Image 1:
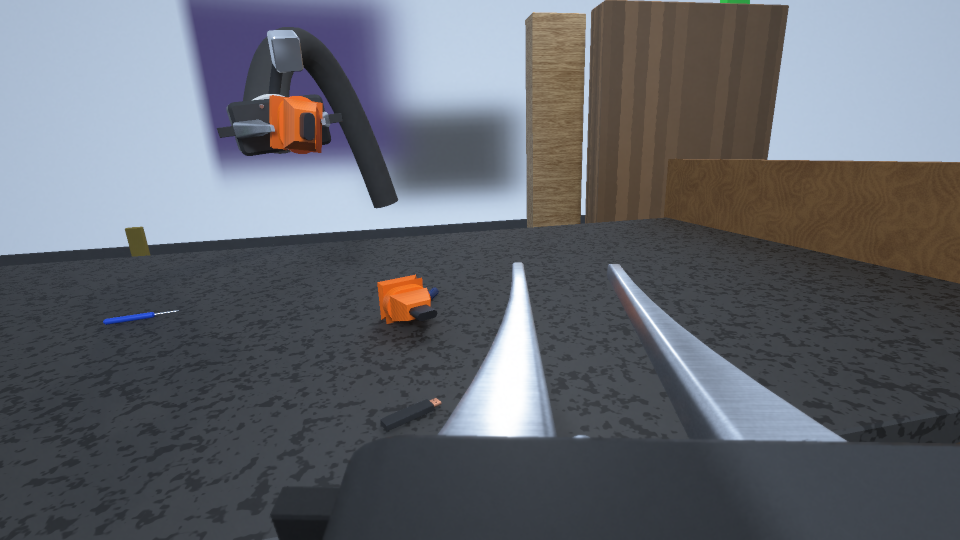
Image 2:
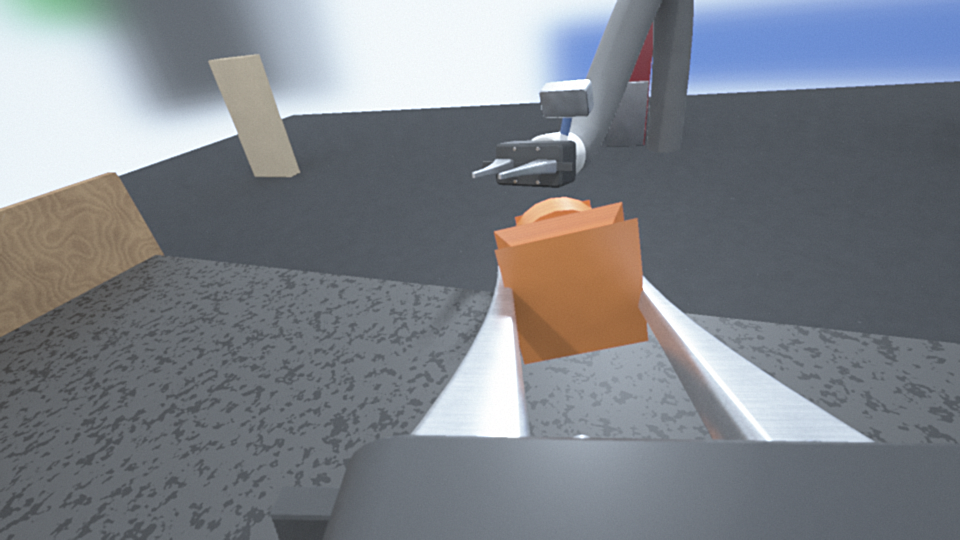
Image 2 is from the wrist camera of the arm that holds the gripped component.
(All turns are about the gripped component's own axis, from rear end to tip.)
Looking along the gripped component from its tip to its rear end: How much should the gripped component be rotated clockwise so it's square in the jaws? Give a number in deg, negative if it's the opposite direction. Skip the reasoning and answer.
-14.8

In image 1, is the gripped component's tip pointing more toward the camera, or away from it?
toward

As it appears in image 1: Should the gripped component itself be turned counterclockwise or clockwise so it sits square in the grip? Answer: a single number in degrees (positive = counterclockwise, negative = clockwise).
14.8

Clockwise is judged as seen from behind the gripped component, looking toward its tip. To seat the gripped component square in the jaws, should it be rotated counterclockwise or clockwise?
clockwise

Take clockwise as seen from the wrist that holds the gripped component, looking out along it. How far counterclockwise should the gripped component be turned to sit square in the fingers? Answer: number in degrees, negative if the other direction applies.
-14.8
